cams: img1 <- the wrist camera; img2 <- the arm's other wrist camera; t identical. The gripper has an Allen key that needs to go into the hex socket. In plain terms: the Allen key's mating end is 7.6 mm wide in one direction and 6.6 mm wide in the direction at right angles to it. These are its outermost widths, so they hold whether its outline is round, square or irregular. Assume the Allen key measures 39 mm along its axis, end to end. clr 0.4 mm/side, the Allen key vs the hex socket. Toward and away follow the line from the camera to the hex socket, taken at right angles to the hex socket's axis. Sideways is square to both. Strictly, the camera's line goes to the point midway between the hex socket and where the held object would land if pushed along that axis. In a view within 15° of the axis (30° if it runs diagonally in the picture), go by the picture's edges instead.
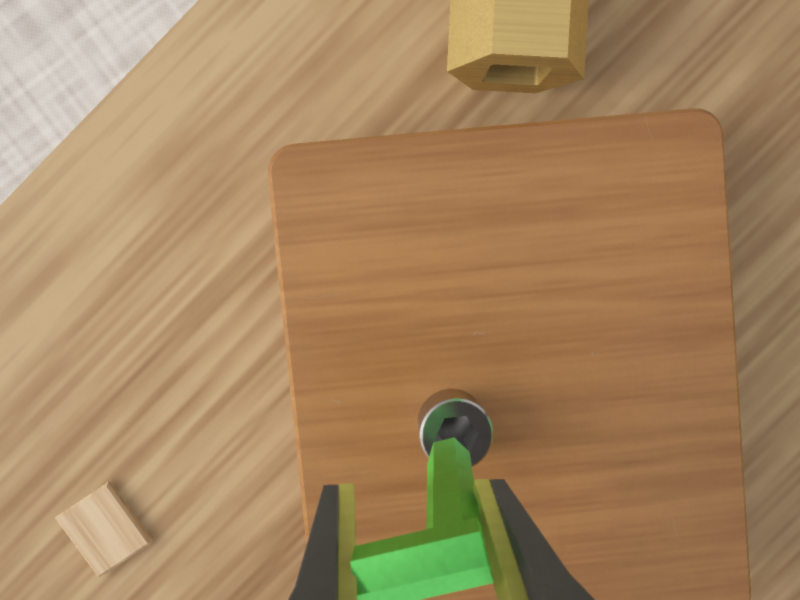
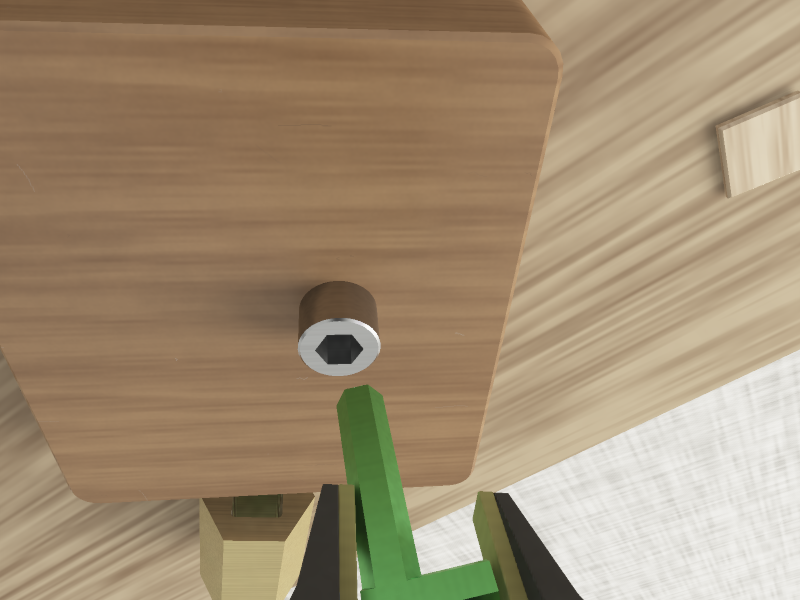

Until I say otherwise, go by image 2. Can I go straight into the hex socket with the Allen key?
Not yet. Tilt the Allen key's tail end 5.0 degrees left, pivoting on its leading end. Roll it 9.9 degrees clockwise, as seen from its tail end. Shift the Allen key 3 mm left. Then push it straight in.
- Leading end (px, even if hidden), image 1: (448, 456)
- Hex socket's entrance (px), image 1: (456, 435)
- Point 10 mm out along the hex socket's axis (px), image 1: (463, 450)
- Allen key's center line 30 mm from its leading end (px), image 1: (453, 537)
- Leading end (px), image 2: (359, 398)
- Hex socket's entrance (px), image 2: (339, 349)
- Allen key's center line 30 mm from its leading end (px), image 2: (390, 573)
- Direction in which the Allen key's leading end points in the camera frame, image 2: [-0.18, -0.63, 0.76]
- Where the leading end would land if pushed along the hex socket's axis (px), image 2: (356, 347)
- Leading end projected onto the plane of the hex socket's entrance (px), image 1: (442, 438)
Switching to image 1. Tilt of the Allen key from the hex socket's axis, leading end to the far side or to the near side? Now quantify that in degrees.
Near side, 0.6 degrees
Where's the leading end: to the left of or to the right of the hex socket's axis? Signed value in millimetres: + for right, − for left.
-3
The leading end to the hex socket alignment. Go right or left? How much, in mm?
Right, 3 mm
